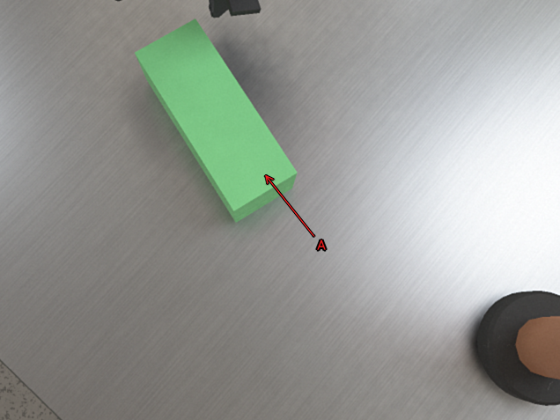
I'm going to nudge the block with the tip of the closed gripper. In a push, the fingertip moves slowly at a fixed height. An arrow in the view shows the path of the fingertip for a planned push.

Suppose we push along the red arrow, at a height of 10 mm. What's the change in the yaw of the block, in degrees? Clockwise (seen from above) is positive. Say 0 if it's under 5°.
0
